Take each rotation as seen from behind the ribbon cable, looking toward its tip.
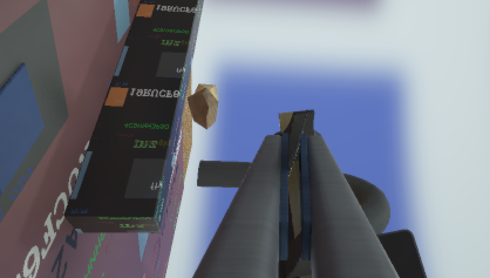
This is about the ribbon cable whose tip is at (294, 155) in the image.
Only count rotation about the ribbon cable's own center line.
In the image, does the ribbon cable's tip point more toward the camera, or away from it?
away
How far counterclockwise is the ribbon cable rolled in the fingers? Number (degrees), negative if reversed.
-19
